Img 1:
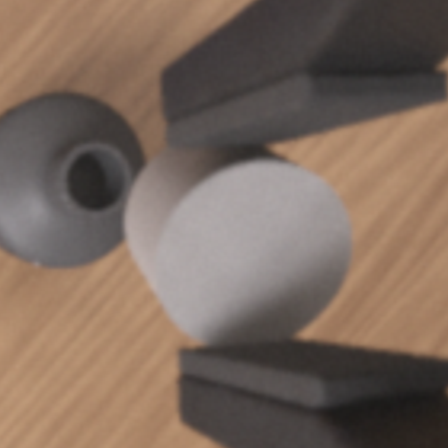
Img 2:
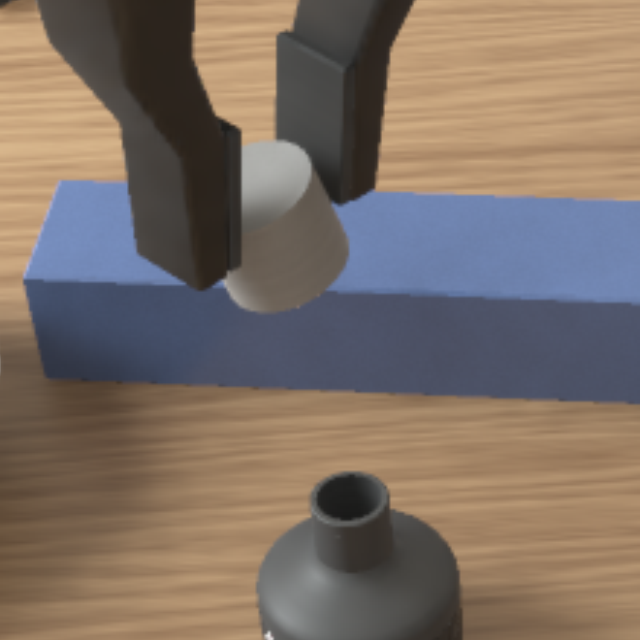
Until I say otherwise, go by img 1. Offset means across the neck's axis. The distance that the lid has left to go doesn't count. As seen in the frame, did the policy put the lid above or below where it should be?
Below

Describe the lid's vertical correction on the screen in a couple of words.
Move it up

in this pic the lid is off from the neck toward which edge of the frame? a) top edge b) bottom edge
b

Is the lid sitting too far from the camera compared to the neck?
No

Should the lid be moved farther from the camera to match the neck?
Yes

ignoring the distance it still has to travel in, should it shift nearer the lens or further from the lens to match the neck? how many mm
further from the lens, 2.2 mm

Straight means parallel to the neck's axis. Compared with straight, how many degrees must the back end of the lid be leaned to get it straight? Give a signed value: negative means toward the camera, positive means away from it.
+9°

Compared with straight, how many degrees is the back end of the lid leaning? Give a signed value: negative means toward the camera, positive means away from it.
-9°

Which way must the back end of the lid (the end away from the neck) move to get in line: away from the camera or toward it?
Away from the camera

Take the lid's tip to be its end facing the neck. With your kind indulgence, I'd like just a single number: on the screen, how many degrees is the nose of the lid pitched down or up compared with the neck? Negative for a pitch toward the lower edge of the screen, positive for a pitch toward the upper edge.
+14°

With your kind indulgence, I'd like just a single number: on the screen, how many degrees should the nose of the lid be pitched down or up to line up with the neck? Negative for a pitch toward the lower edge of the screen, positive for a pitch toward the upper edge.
-14°
